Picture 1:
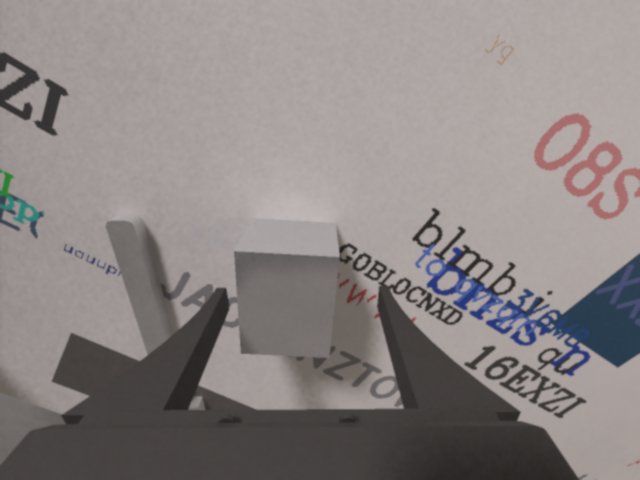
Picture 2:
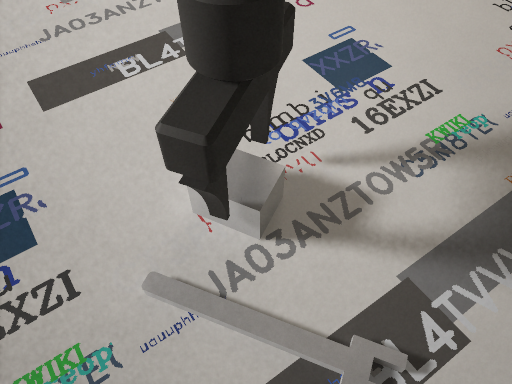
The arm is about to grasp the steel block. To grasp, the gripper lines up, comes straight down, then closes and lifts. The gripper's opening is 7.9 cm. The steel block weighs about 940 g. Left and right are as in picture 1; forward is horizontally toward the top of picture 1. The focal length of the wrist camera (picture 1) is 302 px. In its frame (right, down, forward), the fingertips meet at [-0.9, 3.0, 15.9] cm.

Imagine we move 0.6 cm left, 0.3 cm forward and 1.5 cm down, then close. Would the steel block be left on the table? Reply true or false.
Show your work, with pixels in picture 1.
Open fingertips: [224, 277] and [363, 276]
Their height above the table: 1.5 cm
Way in: clear.
The fingers overlap it by 2.6 cm from their tips.
Width at the pads: 4.8 cm
Once gripped, the pads press on it head-on.
Weight: about 940 g
Center of mass: [289, 286], 0.3 cm horizontally from the middle of where it's gripped
The pads can hold that.
Answer: false

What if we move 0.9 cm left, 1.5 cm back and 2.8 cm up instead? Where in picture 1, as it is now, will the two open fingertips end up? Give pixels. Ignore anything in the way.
[196, 359] and [365, 357]

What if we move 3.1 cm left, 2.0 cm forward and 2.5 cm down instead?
[181, 243] and [318, 241]

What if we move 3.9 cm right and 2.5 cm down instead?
[304, 272] and [435, 271]

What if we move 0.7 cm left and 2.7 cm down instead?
[229, 270] and [359, 269]

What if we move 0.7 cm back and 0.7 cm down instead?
[233, 300] and [374, 299]

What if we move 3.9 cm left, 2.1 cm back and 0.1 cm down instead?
[163, 326] and [304, 325]
